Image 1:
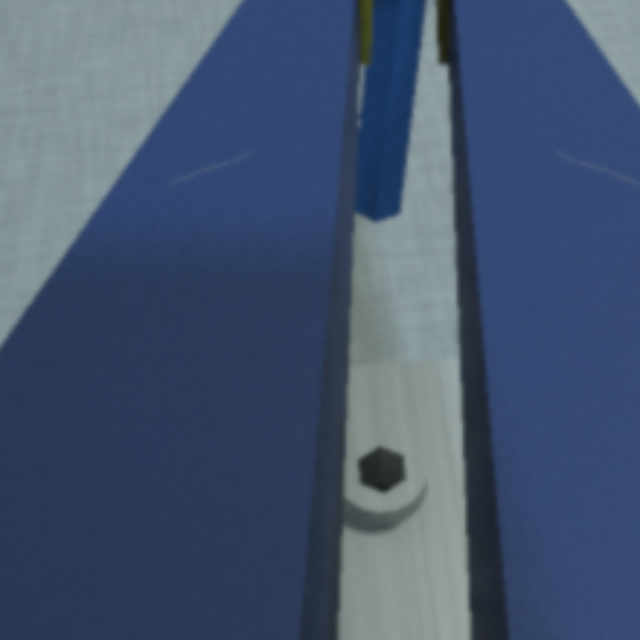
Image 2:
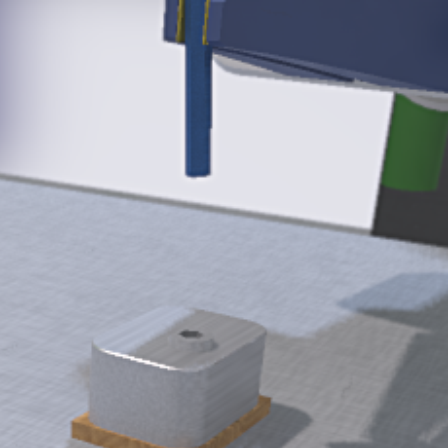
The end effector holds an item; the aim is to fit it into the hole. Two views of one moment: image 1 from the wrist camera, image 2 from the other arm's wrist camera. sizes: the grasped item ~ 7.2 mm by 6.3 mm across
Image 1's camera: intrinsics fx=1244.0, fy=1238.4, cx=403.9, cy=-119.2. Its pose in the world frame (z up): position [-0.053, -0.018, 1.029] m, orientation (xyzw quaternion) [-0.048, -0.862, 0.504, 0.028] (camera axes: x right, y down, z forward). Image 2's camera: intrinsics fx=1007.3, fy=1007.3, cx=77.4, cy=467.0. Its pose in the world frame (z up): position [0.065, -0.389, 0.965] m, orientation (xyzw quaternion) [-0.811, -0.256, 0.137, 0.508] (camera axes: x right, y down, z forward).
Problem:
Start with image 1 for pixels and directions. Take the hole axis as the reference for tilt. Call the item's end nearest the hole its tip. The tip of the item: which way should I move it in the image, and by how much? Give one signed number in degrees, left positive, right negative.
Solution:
-5°

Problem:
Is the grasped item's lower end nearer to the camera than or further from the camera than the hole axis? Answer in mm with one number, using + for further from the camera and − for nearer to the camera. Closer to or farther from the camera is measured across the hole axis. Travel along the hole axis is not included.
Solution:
4.8

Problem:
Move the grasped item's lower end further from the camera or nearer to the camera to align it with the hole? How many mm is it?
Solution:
4.8 mm nearer

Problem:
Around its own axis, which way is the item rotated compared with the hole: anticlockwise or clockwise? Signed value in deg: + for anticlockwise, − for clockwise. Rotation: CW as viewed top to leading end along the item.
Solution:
-6

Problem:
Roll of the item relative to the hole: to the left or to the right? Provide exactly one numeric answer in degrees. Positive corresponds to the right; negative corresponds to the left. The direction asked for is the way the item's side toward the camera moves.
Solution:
-6
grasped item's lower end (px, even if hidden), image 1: (375, 205)
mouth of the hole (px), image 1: (381, 469)
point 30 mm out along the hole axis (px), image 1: (379, 323)
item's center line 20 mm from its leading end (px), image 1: (389, 81)
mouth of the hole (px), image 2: (191, 334)
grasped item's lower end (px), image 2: (197, 176)
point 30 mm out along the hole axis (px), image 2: (200, 233)
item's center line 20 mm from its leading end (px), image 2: (198, 98)
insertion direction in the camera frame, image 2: [-0.04, 0.89, 0.45]
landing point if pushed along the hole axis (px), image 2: (183, 338)
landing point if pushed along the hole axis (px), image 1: (379, 440)
